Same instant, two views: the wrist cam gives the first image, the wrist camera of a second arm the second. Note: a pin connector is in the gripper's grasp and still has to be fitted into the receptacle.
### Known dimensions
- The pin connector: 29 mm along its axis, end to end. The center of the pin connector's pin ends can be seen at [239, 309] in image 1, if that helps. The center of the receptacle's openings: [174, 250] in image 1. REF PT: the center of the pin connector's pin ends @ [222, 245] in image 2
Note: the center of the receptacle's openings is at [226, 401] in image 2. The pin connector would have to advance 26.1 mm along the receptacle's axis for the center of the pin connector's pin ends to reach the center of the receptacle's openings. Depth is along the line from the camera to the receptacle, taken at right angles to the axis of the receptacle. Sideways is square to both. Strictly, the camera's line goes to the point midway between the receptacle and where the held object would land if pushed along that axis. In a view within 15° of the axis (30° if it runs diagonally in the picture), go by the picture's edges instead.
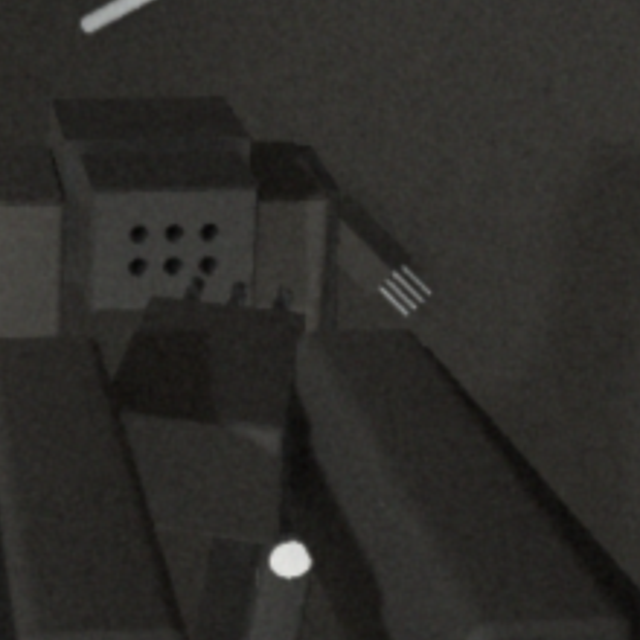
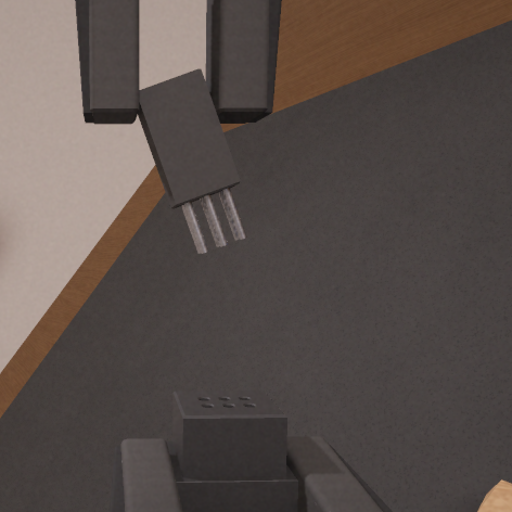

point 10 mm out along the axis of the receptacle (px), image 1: [194, 293]
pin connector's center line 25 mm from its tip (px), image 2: [174, 110]
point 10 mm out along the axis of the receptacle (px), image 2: [227, 344]
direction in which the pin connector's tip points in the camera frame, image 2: [0.34, 0.94, 0.03]
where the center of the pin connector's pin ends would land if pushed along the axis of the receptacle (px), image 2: [220, 390]
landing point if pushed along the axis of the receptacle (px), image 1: [178, 191]

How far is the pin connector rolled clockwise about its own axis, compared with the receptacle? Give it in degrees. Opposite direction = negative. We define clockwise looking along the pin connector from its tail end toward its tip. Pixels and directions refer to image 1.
0

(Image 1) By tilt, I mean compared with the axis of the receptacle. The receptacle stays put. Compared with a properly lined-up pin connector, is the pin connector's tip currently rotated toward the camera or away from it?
The tip is rotated 13° away from the camera.

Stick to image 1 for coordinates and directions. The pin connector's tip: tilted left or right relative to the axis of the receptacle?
right

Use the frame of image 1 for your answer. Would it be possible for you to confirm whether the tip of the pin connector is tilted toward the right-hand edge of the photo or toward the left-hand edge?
It is tilted toward the right-hand edge.

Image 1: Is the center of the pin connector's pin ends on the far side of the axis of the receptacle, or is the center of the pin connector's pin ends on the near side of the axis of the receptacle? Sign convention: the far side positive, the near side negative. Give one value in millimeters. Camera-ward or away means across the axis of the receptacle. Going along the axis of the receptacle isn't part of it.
-6
